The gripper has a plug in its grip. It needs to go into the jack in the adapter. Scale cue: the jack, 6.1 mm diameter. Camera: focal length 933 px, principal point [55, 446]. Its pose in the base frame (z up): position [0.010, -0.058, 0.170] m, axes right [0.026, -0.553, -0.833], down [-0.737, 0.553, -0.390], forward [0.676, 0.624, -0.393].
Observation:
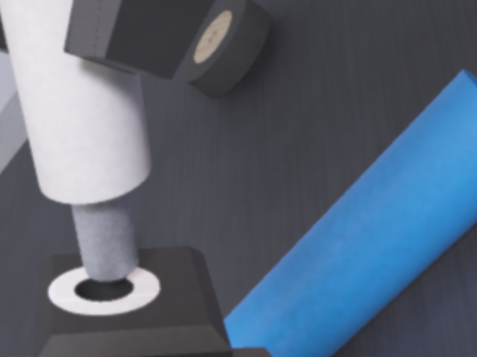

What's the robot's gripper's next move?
Tilt the plug's rear end 6.5° to the right and 8.2° further from the camera, pivoting on its tip. Move the plug 0.9 mm to the left and 2.7 mm nearer to the camera. Then guide it straight in.
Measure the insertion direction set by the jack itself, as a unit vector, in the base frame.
[-0.20, 0.77, -0.61]
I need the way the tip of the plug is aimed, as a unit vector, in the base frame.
[-0.06, 0.71, -0.70]
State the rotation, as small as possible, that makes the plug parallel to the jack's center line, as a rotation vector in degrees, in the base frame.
[6, 6, 6]
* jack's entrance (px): [104, 288]
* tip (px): [112, 271]
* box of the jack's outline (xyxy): [73, 275, 134, 302]
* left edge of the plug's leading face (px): [94, 274]
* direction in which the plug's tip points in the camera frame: [0.19, 0.71, 0.68]
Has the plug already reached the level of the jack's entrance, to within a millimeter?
yes
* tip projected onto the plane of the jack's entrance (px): [112, 276]
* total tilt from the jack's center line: 10.5°
